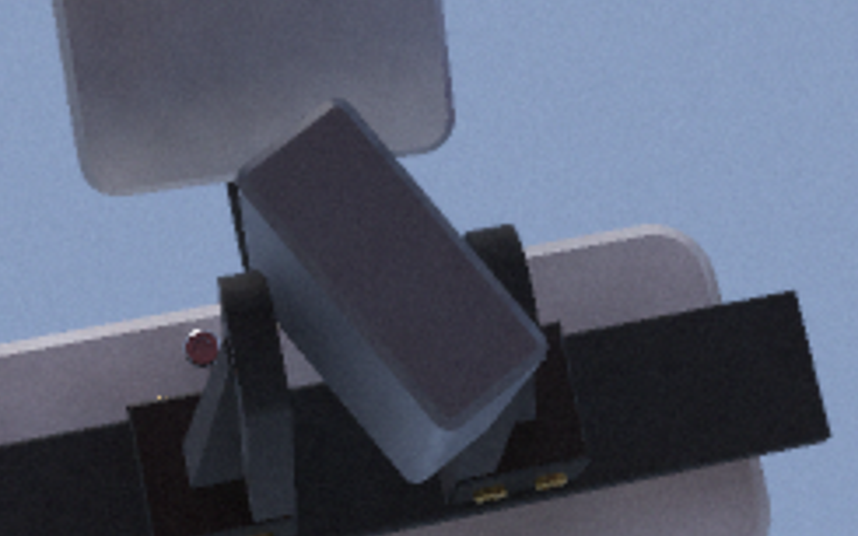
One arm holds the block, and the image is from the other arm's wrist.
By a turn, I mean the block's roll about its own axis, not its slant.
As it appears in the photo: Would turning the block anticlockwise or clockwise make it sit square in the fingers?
Clockwise

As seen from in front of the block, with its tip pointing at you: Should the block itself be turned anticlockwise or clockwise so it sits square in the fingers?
Clockwise

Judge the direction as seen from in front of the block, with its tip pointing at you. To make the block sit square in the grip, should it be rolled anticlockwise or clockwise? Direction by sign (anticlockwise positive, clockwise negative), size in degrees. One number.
-28
